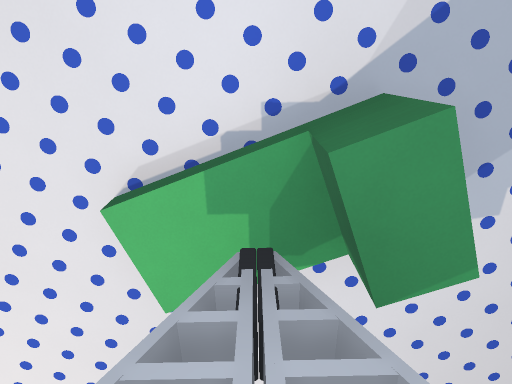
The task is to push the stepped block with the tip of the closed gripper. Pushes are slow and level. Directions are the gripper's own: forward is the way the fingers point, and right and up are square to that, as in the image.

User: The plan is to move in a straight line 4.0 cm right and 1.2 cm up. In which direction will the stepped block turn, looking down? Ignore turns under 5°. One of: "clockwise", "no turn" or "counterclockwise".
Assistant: counterclockwise

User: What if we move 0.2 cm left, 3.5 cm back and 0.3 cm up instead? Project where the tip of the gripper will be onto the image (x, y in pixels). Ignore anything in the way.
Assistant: (249, 361)

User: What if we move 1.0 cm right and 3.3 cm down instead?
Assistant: (286, 348)

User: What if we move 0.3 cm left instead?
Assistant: (246, 273)

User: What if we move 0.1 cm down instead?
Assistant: (257, 275)
